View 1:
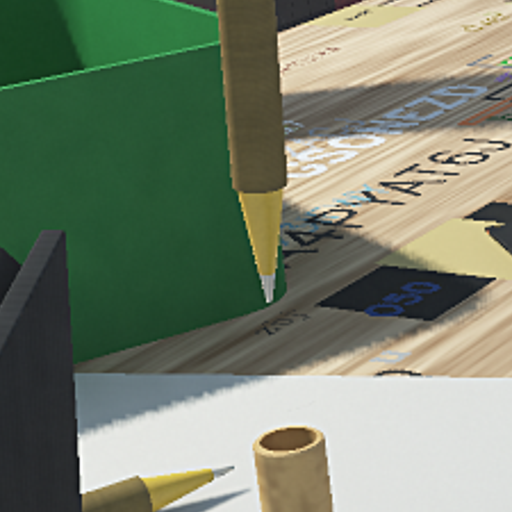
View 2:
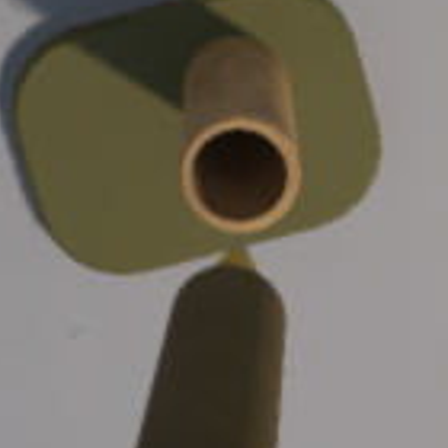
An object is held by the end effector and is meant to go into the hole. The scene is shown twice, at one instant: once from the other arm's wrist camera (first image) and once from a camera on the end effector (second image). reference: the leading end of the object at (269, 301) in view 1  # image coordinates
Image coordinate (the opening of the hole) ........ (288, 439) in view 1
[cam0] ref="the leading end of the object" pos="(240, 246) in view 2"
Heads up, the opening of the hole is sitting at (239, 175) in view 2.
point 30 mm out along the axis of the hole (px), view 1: (267, 276)
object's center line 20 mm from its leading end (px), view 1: (260, 189)
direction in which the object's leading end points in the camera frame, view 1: [0.04, 0.93, 0.36]
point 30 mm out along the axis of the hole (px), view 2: (241, 278)
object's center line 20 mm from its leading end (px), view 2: (228, 316)
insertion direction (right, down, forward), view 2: [0.05, -0.20, 0.98]
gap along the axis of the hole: 26.2 mm
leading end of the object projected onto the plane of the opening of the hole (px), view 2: (238, 160)
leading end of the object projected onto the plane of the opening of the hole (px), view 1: (287, 443)
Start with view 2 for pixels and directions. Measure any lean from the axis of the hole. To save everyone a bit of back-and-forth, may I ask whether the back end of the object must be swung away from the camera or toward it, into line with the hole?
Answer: Away
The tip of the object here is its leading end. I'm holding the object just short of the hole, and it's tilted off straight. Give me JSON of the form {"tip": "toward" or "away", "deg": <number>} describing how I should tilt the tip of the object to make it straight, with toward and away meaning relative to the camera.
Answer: {"tip": "toward", "deg": 3}
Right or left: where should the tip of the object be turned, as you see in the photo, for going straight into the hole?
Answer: left
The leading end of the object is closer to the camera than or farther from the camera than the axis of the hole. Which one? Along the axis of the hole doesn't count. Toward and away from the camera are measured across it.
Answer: closer
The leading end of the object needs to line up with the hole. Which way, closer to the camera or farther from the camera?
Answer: farther
